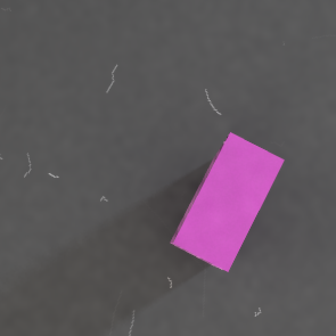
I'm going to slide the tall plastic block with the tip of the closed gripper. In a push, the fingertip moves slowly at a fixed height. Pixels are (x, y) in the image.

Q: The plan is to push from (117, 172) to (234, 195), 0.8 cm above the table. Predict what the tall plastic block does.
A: It slides, and turns clockwise by about 35° (seen from above).
